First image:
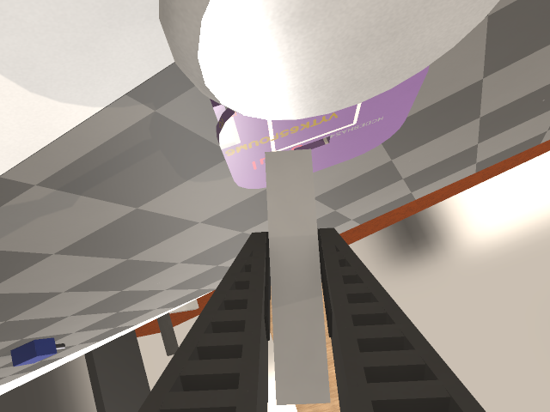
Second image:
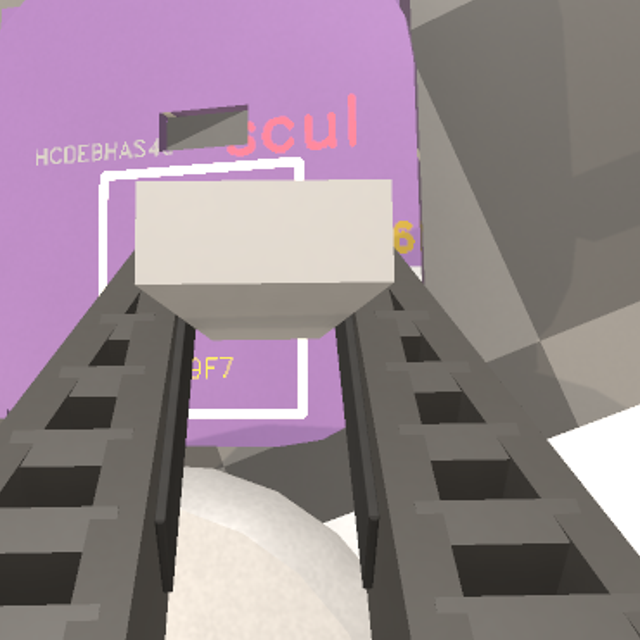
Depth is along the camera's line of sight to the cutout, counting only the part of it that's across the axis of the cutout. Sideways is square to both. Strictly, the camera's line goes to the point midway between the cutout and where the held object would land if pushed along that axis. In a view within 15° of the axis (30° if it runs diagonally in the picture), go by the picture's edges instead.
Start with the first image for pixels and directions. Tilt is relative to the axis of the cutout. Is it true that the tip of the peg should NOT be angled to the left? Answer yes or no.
no
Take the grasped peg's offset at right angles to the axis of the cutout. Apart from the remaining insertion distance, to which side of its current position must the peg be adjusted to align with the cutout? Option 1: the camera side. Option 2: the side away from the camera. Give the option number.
2
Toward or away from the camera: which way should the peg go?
Away from the camera
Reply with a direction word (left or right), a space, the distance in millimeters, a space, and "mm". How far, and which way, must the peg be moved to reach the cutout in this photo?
right 7.8 mm
